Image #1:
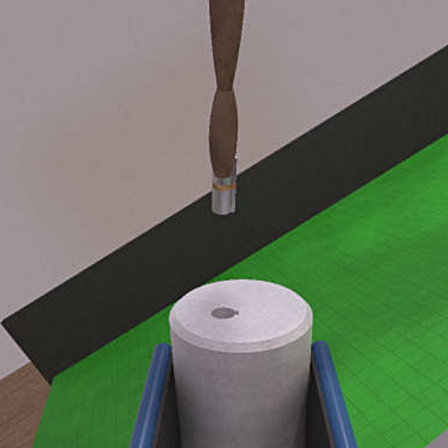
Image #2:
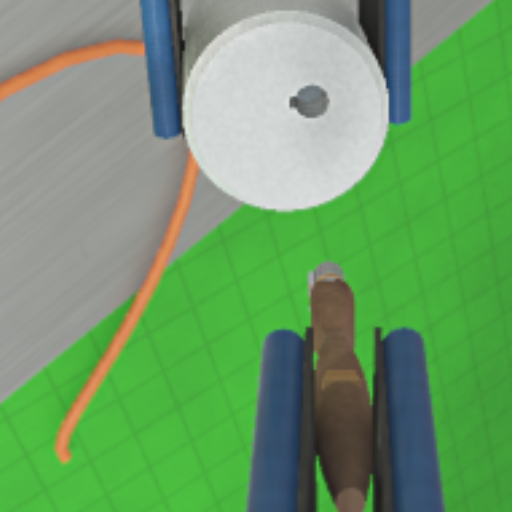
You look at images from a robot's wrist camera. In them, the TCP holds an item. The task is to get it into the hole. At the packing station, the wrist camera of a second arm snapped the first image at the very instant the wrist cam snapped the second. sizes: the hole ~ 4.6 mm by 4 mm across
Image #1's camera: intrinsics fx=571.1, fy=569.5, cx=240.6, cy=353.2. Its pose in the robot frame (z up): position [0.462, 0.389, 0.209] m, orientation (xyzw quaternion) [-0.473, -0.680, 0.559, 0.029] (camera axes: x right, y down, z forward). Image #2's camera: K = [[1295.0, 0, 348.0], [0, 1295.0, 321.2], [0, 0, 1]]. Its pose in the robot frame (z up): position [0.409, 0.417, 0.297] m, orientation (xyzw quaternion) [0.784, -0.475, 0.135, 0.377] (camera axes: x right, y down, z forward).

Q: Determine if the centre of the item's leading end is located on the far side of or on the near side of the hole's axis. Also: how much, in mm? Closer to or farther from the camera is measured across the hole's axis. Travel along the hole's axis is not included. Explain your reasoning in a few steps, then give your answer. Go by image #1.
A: Image #1: tip at [221, 210], hole at [223, 313]
Image #2: tip at [328, 275], hole at [311, 101]
Let g be the gap along the axis, d the offset away from image #1's camera, and s the offset to the right in image #1
s ≈ 0.3 mm
In image #1 it looks 18.3 mm out along the axis: 0.87 g + 0.49 d = 18.3
In image #2 it looks 19.2 mm out along the axis: 0.3 g + 0.94 d - 0.17 s = 19.2
Solving: g = 11.6 mm, d = 16.8 mm
Answer: far side, 16.8 mm
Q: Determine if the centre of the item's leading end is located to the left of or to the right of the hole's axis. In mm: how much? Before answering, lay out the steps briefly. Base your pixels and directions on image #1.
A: Tip at [221, 210], hole at [223, 313]
Gap along the axis ≈ 11.6 mm
Pushed straight in, it lands at [223, 270]
Its miss has a component of 1.9 px right
Scale that way ≈ 5.64 px/mm
Offset = 1.9 / 5.64 = 0.3 mm
Answer: right, 0.3 mm
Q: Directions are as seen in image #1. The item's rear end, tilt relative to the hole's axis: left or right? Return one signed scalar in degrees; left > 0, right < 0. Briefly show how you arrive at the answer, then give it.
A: Tip at [221, 210]
30 mm back along its center line: [226, 18]
If it were straight, that would be at [215, 15]
The difference has a component of 10.9 px right
At about 6.76 px/mm, that's 10.9 / 6.76 = 1.6 mm
Its rear end leans asin(1.6 / 30) = 3° that way, so its tip points left
Answer: -3
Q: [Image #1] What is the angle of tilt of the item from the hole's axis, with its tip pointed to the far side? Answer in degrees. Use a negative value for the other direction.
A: 5
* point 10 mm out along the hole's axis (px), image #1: [221, 256]
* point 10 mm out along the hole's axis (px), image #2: [319, 128]
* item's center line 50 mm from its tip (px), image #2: [349, 490]
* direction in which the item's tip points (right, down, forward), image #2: [-0.05, -0.37, 0.93]
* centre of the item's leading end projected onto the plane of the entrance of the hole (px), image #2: [319, 236]
